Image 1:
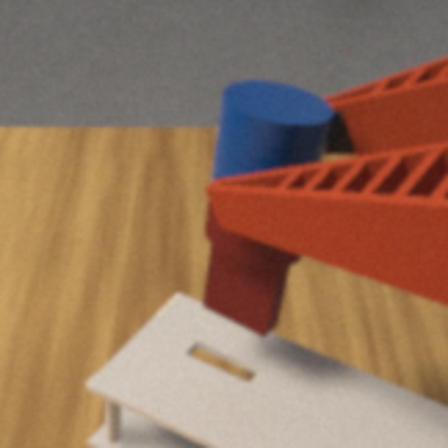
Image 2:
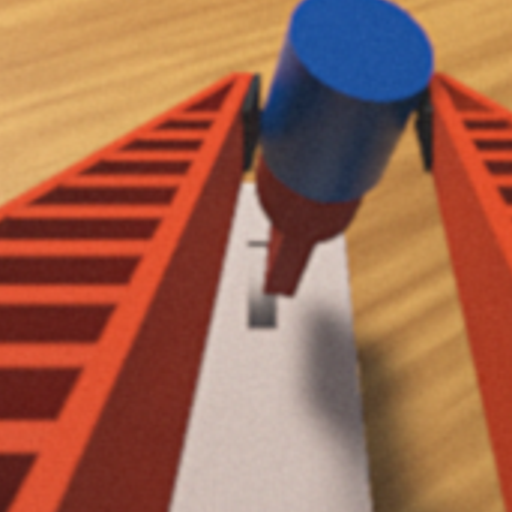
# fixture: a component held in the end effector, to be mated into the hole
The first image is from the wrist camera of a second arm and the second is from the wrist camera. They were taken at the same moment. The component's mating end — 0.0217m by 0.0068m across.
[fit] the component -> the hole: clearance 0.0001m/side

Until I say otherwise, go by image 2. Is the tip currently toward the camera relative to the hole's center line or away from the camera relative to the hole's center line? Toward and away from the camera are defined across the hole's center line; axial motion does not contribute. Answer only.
toward
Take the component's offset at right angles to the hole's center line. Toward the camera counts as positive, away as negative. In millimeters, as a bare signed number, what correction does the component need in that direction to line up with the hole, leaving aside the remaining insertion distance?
-2.1
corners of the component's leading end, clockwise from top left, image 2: [270, 210], [298, 215], [292, 299], [261, 294]
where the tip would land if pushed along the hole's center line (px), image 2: [272, 293]
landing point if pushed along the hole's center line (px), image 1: [233, 360]
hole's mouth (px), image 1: [222, 361]
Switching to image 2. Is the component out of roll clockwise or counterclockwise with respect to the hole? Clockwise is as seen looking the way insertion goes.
clockwise
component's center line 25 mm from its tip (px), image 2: [308, 181]
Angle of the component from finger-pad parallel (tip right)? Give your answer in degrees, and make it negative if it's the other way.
-15.0
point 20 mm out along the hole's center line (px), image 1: [228, 309]
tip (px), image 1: [239, 317]
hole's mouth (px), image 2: [262, 283]
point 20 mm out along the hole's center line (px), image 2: [271, 233]
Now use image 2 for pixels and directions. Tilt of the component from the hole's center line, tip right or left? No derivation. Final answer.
left
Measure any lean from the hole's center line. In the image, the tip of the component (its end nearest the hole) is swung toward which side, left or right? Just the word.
left
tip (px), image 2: [280, 252]
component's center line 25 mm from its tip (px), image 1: [252, 242]
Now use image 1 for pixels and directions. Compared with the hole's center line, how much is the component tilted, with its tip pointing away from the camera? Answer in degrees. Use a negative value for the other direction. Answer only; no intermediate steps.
-5.6
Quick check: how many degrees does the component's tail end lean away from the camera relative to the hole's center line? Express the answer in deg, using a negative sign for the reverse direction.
5.6
